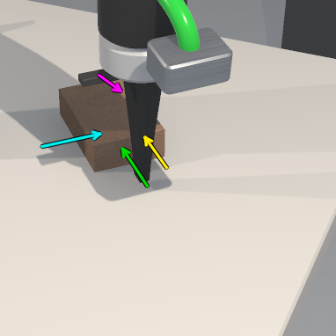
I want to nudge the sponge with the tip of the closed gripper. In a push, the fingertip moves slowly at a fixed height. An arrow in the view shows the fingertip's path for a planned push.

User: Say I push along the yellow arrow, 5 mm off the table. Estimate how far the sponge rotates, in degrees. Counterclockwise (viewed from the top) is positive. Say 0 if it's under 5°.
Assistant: 13
